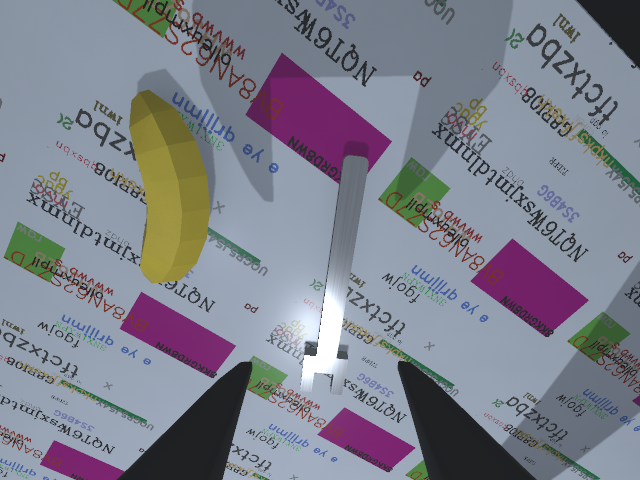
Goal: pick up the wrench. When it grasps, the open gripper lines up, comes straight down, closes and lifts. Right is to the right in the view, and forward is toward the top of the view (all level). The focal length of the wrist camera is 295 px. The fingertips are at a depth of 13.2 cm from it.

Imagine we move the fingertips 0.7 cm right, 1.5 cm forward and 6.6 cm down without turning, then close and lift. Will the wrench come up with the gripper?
Yes.

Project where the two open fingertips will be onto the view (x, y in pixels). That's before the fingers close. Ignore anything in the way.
(285, 271) and (386, 270)

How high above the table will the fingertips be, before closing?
0.5 cm
